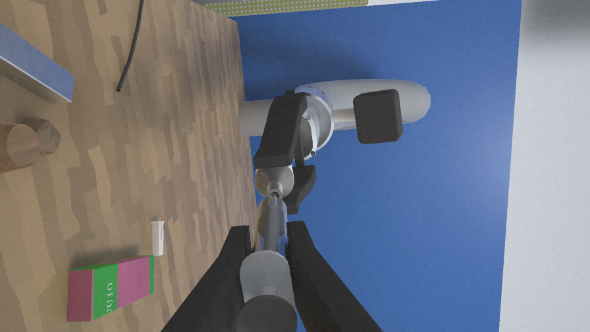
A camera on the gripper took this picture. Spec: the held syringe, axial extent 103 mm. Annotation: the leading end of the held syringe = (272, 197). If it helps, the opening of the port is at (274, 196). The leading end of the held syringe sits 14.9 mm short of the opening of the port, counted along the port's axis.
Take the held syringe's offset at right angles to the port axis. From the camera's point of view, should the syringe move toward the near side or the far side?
Toward the far side.

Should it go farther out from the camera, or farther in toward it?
Farther out from the camera, 5 mm.

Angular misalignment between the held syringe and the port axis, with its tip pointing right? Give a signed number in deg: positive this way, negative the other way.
+1.1

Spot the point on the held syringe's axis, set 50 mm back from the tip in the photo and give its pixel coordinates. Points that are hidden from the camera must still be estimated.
(270, 239)

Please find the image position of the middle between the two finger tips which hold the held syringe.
(270, 249)

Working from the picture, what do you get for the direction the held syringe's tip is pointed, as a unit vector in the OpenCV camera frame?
[-0.04, -0.26, 0.97]

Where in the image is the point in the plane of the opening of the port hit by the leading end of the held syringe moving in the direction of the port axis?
(272, 188)
